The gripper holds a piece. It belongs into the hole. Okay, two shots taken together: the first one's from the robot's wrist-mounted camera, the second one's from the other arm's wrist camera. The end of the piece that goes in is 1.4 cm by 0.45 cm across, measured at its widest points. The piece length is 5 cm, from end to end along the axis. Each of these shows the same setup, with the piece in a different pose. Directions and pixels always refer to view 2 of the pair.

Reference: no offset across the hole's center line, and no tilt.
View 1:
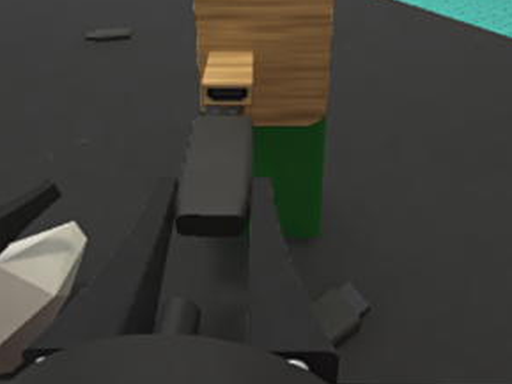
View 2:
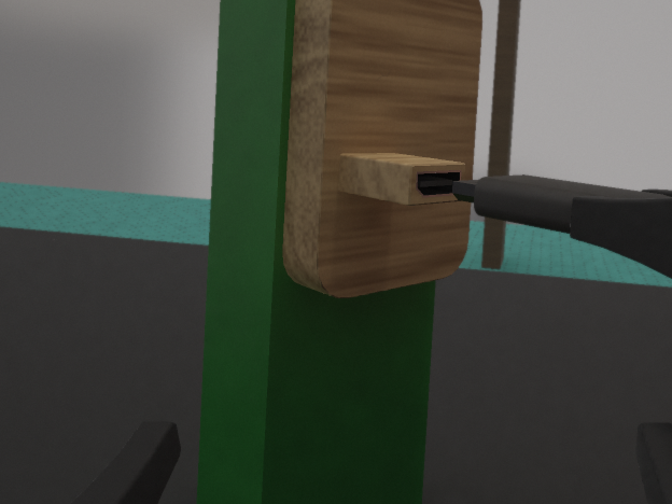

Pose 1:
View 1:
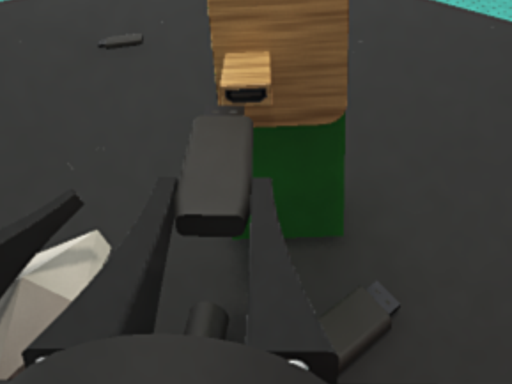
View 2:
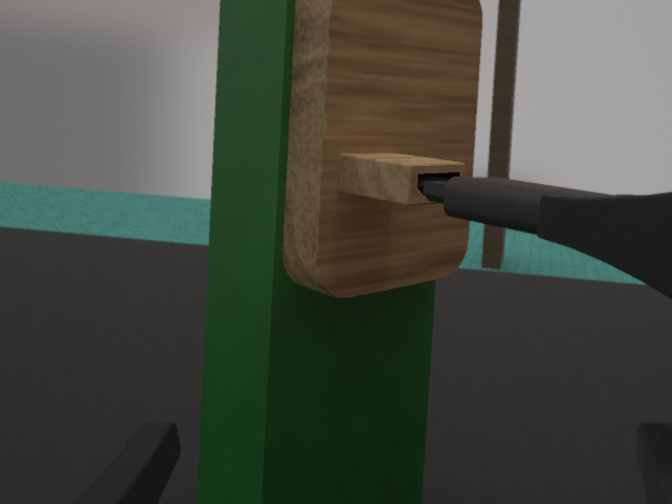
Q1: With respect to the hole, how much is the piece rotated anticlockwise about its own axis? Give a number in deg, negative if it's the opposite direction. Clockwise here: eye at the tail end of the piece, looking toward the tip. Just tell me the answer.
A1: -3
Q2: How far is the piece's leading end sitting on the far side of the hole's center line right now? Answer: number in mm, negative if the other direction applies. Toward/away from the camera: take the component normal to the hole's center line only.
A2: -7.1
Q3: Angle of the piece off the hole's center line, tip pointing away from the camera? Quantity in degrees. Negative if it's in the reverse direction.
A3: 0
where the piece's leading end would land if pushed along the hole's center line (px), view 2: [417, 186]
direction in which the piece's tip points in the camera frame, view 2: [-0.74, -0.08, 0.66]

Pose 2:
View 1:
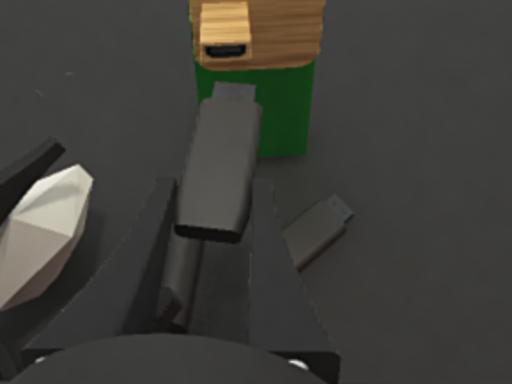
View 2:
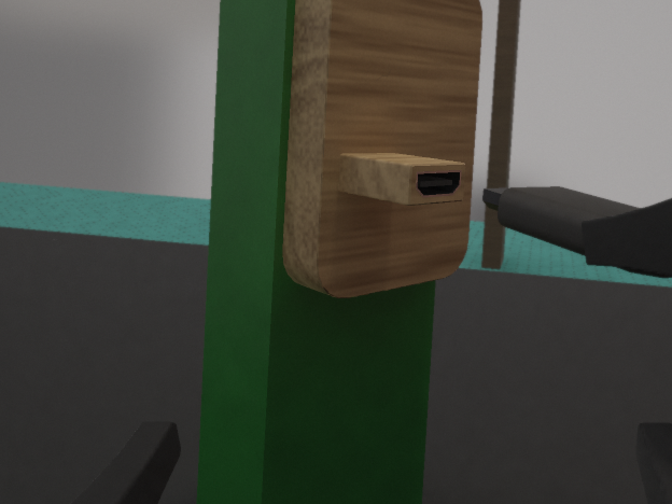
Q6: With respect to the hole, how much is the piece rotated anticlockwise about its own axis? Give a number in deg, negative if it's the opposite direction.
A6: 0
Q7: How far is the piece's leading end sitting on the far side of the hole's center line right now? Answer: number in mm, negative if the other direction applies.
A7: 3.3
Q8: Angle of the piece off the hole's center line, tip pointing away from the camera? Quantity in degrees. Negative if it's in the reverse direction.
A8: 10
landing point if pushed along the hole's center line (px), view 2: [447, 187]
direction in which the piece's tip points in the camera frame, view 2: [-0.61, -0.14, 0.78]

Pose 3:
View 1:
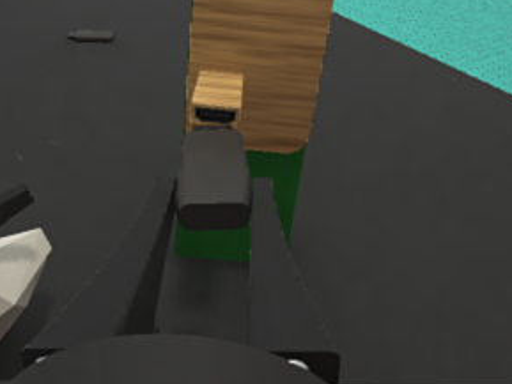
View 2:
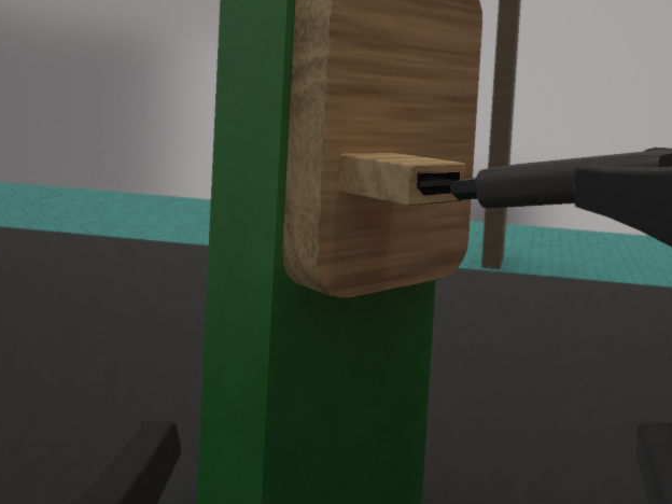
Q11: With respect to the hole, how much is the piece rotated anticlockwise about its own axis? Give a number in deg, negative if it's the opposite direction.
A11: 4
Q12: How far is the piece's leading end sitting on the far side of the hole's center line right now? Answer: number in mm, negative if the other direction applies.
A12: 0.0
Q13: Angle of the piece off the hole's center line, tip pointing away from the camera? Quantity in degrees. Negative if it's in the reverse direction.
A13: -4
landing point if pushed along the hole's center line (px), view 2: [439, 183]
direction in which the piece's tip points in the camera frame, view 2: [-0.80, 0.11, 0.59]
